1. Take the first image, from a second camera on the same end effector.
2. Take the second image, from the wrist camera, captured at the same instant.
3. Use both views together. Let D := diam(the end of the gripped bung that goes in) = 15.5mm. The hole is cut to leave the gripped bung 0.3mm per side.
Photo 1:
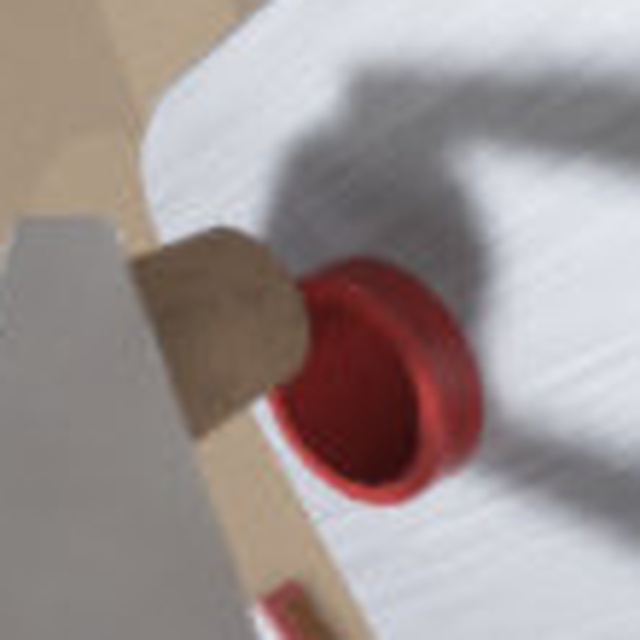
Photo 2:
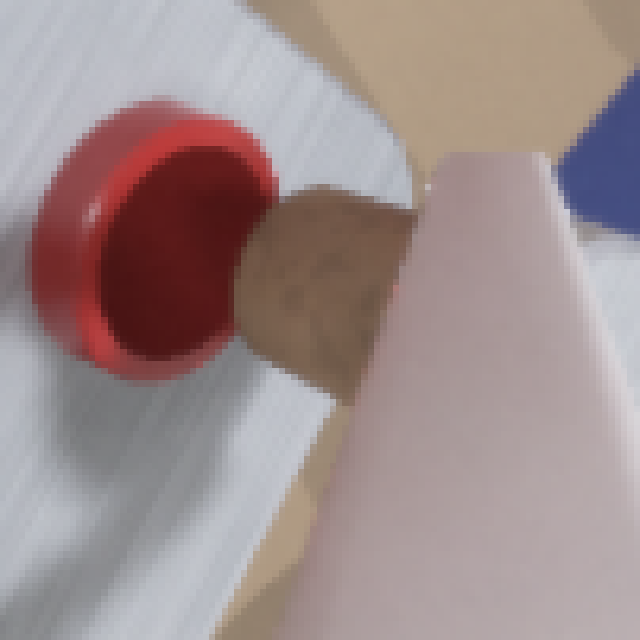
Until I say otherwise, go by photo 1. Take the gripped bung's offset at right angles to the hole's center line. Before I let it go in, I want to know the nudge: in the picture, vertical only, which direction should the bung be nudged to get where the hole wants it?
Down

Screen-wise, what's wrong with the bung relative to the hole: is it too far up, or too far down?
It's too far up on the screen.

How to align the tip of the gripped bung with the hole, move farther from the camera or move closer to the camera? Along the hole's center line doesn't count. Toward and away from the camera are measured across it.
Closer

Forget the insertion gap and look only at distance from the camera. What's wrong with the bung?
Too far from the camera.

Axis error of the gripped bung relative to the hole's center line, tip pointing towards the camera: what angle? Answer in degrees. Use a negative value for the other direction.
-0.1
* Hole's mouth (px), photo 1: (344, 393)
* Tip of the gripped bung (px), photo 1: (243, 306)
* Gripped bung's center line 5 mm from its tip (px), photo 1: (199, 329)
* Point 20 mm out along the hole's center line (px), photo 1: (162, 491)
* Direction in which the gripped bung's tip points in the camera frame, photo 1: [0.72, -0.36, 0.59]
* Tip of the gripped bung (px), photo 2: (304, 275)
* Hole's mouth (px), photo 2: (185, 253)
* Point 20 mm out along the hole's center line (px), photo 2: (392, 343)
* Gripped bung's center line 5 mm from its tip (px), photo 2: (351, 295)
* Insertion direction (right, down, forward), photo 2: [-0.77, -0.29, 0.57]
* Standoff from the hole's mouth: 2.2 mm
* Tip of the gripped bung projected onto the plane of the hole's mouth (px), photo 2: (283, 266)
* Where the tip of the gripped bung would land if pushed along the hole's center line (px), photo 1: (261, 297)
